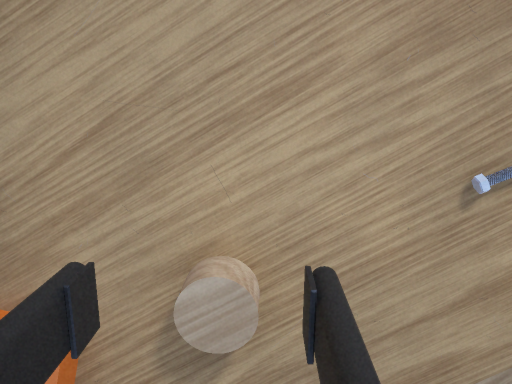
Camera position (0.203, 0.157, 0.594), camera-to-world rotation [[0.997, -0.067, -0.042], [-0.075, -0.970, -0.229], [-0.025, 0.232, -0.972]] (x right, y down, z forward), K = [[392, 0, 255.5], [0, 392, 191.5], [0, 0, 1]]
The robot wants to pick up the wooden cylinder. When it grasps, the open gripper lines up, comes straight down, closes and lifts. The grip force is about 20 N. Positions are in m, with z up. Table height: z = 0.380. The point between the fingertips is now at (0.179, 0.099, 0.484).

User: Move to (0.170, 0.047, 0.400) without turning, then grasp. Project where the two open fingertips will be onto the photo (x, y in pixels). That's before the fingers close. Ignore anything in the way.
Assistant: (161, 306) and (277, 308)

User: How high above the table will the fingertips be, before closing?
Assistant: 0.020 m

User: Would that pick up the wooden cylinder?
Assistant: Yes

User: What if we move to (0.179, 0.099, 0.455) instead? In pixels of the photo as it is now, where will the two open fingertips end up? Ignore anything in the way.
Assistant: (129, 257) and (296, 260)

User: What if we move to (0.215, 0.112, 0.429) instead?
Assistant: (226, 201) and (374, 204)

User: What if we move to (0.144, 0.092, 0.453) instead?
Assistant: (48, 277) and (208, 280)

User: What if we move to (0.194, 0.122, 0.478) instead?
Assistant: (143, 215) and (348, 218)

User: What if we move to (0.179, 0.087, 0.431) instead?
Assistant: (151, 260) and (293, 263)

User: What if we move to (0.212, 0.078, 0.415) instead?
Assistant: (228, 260) and (360, 263)
